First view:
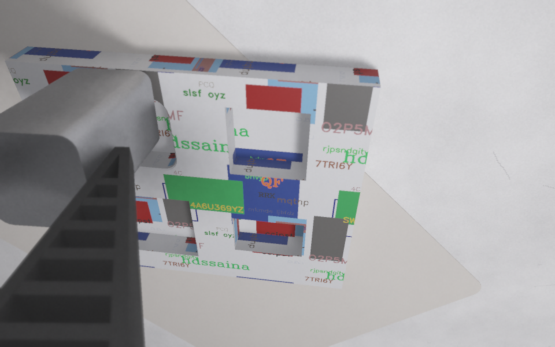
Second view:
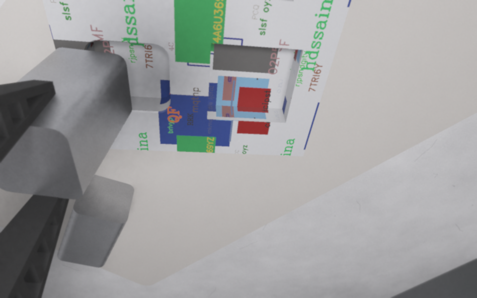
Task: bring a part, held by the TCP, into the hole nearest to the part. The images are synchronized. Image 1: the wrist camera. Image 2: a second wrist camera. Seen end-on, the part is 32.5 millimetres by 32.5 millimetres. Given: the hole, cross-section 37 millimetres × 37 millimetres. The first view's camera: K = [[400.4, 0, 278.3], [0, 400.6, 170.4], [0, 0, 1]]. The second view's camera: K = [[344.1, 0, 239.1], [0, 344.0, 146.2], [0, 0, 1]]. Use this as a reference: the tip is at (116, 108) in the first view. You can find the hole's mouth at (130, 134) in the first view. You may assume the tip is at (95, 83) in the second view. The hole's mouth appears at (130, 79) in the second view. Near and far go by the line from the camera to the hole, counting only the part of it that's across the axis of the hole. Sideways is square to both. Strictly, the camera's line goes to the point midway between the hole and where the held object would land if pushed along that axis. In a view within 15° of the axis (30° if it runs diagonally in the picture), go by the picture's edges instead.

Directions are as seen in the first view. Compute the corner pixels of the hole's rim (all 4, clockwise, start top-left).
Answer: (78, 93), (164, 100), (177, 170), (102, 163)
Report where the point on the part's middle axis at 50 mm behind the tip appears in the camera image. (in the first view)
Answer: (46, 172)
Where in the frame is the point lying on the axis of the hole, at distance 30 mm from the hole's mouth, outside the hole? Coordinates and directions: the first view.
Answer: (99, 178)
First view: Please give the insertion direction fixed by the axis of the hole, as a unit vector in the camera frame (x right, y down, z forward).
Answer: [0.12, -0.63, 0.77]
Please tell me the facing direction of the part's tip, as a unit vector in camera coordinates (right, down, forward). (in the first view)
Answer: [0.08, -0.52, 0.85]
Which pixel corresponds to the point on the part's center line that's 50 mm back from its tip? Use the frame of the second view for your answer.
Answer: (38, 151)
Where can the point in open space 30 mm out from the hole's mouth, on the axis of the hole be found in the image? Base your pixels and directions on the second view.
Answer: (117, 116)
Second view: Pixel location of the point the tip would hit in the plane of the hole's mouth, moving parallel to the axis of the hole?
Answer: (97, 79)
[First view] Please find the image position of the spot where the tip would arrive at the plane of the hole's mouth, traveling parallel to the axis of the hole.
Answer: (120, 103)
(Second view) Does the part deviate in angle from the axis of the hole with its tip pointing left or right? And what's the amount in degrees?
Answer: right, 8°
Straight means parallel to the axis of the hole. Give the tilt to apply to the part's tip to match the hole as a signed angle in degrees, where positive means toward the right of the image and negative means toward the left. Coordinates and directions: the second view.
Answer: -8°
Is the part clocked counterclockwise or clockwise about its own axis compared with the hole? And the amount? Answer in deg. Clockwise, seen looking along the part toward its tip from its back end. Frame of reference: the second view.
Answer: counterclockwise, 1°
